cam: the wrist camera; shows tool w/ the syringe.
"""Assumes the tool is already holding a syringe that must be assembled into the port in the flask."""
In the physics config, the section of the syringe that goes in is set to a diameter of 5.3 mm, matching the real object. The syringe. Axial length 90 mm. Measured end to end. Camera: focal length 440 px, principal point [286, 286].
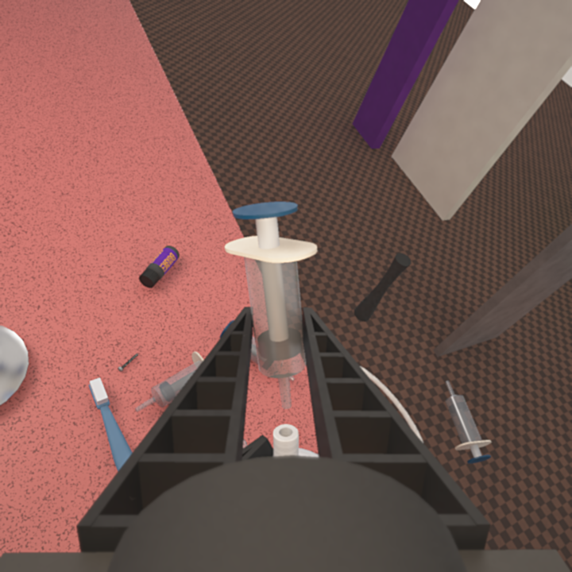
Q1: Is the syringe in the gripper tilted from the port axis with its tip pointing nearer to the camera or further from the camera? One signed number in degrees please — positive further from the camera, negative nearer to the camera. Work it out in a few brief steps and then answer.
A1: If it were straight, the syringe would be seen about 53° from end-on
It's seen about 54° from end-on
Its tail end leans 54 - 53 = 1° further from the camera, so its tip points nearer to the camera
=> -1
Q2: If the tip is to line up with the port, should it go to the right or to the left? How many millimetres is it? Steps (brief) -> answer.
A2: Tip at [286, 406], port at [285, 432]
Gap along the axis ≈ 1.8 mm
Pushed straight in, it lands at [286, 409]
Its miss has a component of 1.4 px to the right
Scale that way ≈ 2.28 px/mm
Offset = 1.4 / 2.28 = 0.6 mm
=> left, 0.6 mm
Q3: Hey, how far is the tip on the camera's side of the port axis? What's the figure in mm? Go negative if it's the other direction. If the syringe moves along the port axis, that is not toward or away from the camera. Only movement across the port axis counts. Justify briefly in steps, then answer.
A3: Tip at [286, 406], port at [285, 432]
Gap along the axis ≈ 1.8 mm
Pushed straight in, it lands at [286, 409]
Its miss has a component of 22.6 px further from the camera
Scale that way ≈ 1.5 px/mm
Offset = 22.6 / 1.5 = 15.1 mm
=> -15.1
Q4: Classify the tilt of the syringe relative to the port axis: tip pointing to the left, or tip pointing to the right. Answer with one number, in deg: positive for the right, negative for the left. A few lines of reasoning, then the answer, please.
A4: Tip at [286, 406]
50 mm back along its center line: [275, 305]
If it were straight, that would be at [285, 305]
The difference has a component of 9.8 px to the left
At about 2.43 px/mm, that's 9.8 / 2.43 = 4.0 mm
Its tail end leans asin(4.0 / 50) = 5° that way, so its tip points to the right
=> 5
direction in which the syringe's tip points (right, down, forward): [0.09, 0.93, 0.35]
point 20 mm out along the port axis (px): [285, 392]
